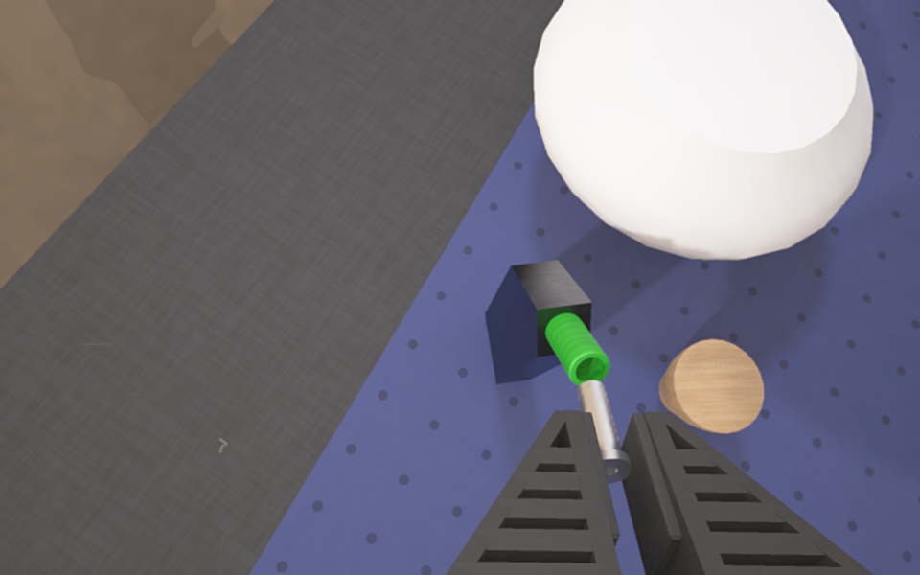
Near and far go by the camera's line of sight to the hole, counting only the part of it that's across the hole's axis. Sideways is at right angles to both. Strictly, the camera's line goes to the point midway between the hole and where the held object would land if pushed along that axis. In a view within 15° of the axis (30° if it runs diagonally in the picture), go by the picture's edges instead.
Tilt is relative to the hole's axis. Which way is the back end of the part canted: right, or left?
It's canted left.
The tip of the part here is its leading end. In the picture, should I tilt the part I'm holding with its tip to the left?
Yes
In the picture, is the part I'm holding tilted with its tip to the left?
No
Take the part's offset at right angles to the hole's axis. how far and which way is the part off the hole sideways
2.2 mm left
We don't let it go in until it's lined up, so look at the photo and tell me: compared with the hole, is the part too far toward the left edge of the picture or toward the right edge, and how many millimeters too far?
Toward the left edge, 2.2 mm
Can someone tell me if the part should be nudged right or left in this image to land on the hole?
It should be nudged right.
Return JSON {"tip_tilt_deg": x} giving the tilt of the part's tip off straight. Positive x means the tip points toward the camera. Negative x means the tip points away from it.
{"tip_tilt_deg": 6}
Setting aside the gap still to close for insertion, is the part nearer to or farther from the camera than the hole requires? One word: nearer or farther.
farther
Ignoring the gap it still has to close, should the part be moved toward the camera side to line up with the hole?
Yes
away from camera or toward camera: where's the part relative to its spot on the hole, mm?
away from camera, 3.2 mm
